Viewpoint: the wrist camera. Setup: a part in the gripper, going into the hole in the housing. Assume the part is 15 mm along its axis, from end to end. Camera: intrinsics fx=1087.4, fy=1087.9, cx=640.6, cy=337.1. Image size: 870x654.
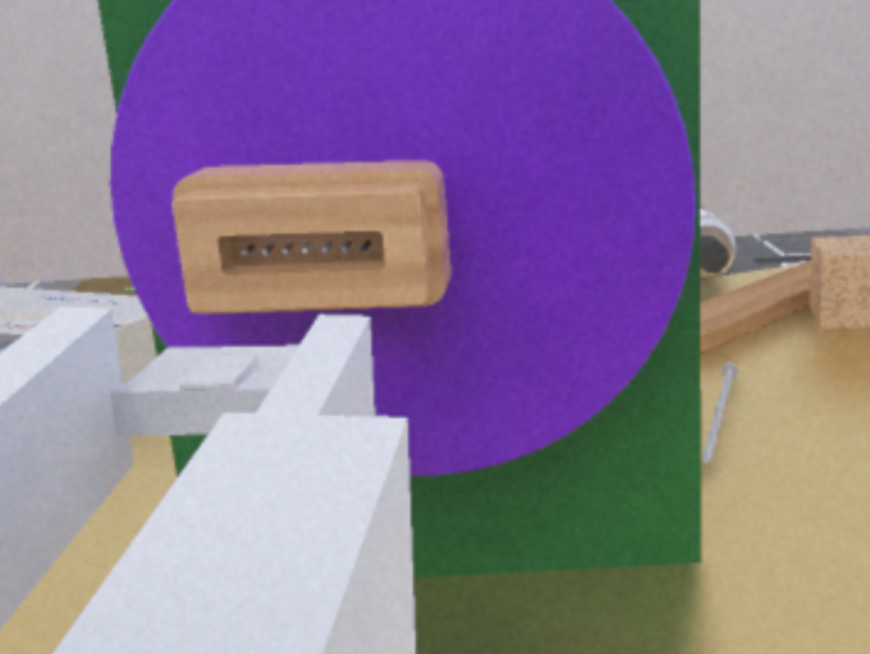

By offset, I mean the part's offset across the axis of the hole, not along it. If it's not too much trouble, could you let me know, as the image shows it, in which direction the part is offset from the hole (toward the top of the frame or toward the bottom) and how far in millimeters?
Toward the bottom of the frame, 10.3 mm
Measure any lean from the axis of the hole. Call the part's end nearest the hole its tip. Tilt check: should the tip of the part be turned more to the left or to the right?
left
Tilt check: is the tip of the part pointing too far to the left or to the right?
right
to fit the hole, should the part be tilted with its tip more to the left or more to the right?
left
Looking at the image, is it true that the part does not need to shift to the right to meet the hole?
No
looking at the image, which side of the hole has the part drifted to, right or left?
left
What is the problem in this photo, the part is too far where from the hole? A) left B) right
A
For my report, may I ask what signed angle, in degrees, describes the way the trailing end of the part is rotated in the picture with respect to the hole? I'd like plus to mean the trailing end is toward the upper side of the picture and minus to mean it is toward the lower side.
-5°
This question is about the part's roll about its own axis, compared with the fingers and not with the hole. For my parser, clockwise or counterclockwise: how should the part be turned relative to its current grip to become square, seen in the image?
clockwise
